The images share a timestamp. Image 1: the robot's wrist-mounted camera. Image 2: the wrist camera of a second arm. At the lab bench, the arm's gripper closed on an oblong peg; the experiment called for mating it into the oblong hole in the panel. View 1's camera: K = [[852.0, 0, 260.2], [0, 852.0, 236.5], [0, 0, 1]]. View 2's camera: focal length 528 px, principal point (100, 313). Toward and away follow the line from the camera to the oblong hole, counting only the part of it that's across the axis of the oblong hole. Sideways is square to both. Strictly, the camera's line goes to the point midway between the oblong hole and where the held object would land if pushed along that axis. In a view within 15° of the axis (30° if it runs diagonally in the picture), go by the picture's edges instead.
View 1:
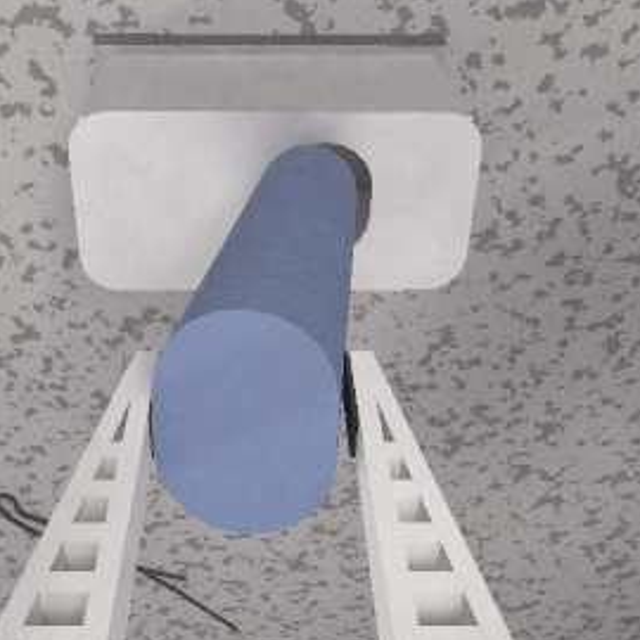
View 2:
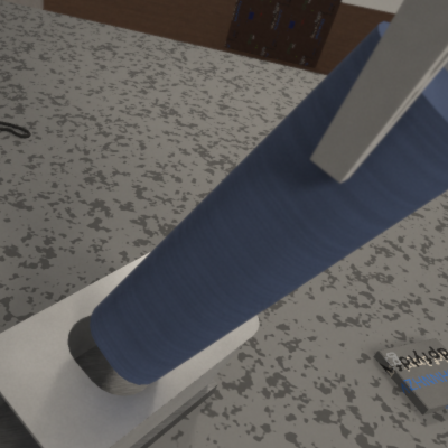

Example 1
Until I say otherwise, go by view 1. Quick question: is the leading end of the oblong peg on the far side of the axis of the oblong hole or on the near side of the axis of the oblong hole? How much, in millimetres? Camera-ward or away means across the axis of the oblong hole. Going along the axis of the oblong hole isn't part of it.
2.8 mm to the near side
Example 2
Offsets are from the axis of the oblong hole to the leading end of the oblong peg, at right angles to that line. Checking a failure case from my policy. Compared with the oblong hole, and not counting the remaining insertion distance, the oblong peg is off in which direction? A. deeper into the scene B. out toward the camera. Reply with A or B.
B
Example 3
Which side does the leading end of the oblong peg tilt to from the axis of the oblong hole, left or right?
right
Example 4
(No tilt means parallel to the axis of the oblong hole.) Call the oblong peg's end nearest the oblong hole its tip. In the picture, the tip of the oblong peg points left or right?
right
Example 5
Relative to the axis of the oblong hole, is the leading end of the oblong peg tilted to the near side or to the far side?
far side
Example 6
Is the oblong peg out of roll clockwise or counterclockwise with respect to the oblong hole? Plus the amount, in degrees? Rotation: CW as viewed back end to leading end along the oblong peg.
0°
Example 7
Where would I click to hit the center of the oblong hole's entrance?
(322, 202)
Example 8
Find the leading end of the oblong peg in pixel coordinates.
(307, 208)
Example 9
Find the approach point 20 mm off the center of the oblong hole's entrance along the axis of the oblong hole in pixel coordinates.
(328, 234)
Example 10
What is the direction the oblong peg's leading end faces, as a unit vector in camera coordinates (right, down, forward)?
[0.13, -0.28, 0.95]
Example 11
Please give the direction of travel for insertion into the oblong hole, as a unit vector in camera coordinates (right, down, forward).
[-0.02, -0.49, 0.87]
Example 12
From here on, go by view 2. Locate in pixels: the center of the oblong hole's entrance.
(111, 353)
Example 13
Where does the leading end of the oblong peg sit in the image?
(128, 341)
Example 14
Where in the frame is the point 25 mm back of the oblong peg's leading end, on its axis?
(163, 313)
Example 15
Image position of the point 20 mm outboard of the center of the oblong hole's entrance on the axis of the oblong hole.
(124, 326)
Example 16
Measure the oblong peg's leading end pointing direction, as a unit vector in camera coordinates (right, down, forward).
[-0.47, 0.46, 0.75]
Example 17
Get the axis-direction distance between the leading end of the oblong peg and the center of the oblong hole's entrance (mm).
7.5
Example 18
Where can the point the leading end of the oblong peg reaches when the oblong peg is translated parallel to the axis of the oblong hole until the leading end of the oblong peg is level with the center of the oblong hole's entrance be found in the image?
(123, 351)
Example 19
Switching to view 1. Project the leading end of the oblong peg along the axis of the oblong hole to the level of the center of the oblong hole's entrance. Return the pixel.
(306, 197)
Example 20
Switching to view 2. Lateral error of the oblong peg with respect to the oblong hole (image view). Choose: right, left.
Right
